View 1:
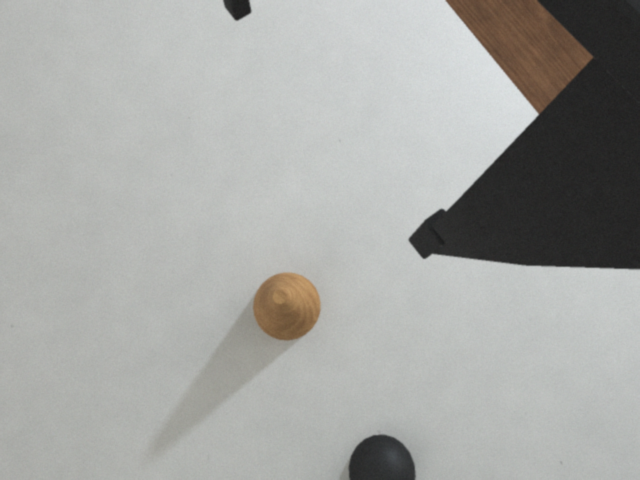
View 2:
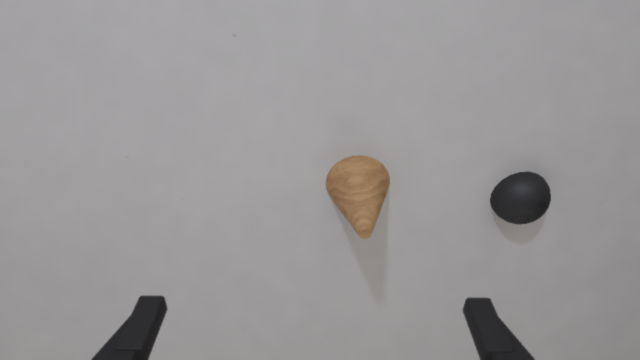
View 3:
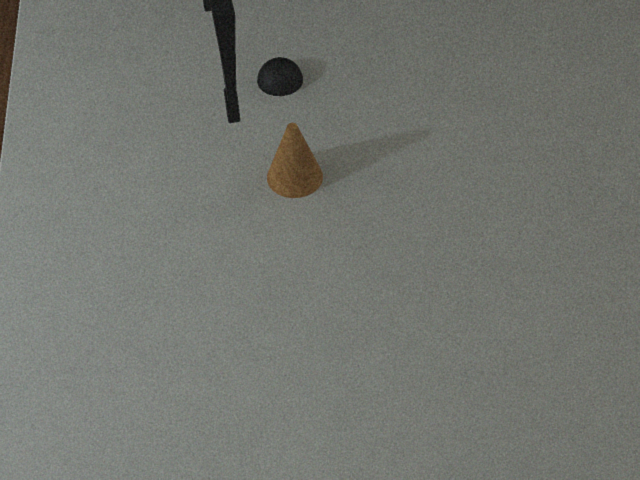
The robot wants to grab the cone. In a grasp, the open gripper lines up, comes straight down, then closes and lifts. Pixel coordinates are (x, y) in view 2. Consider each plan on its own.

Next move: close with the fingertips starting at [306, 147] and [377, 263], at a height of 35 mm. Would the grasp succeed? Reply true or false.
false

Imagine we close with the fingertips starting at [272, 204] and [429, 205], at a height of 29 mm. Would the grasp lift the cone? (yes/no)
yes

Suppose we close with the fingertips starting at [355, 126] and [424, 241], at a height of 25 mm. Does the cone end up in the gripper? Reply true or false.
false

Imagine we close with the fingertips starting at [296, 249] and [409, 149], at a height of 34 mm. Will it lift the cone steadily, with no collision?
No

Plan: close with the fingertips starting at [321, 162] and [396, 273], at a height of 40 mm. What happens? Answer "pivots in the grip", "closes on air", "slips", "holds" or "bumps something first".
holds

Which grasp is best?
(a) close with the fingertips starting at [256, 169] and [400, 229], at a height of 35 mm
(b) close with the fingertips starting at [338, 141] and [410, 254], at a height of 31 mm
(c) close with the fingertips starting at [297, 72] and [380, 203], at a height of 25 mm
(a)

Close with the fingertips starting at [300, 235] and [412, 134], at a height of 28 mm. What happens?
A finger catches its edge, and pushes it aside.

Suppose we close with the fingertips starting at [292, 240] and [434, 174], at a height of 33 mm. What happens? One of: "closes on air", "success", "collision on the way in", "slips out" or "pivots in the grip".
success

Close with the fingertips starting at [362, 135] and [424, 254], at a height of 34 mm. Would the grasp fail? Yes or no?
Yes
